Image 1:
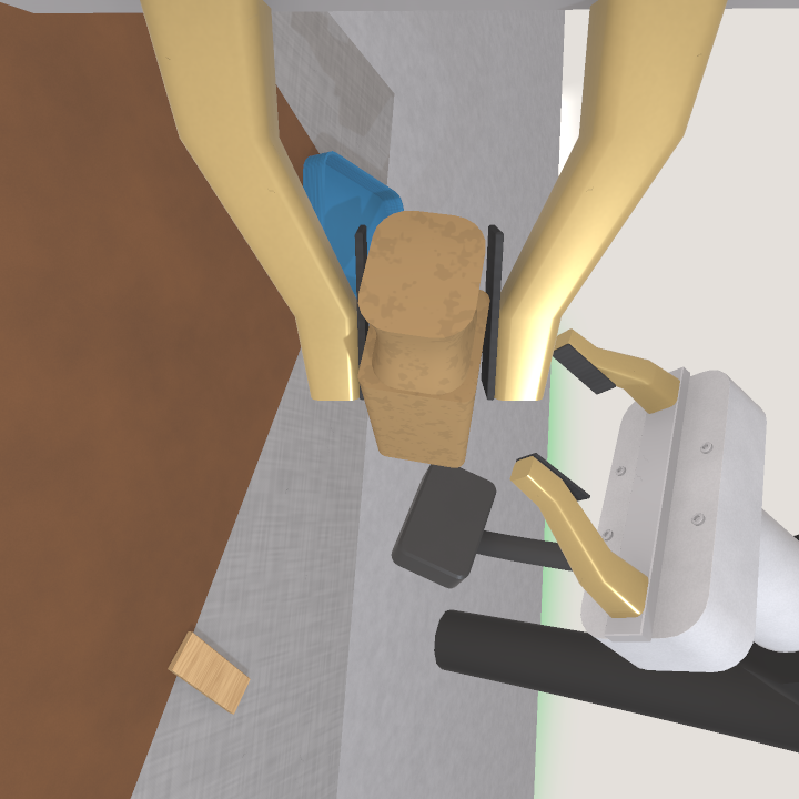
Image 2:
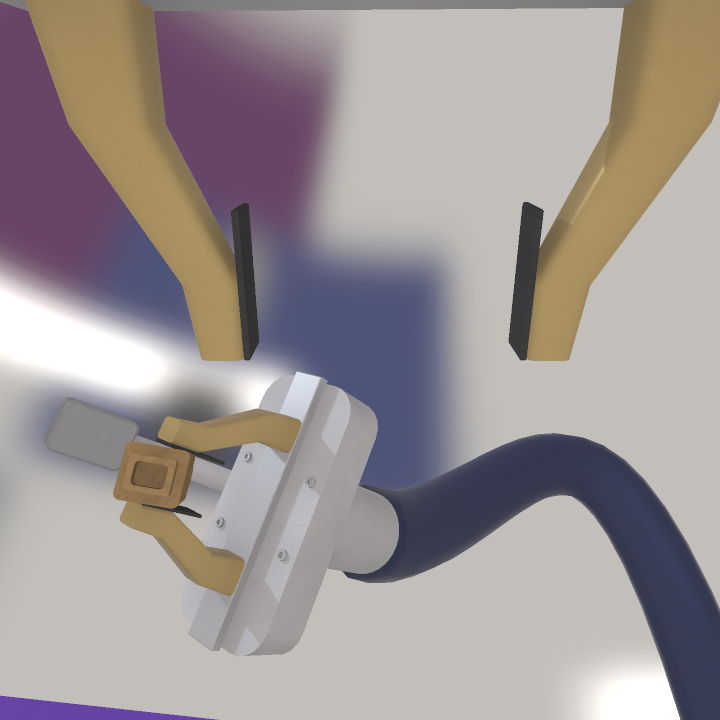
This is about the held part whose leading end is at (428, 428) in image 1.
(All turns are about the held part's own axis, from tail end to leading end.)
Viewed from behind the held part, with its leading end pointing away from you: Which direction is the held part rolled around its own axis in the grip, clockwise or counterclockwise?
clockwise
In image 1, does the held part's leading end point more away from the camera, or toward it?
away
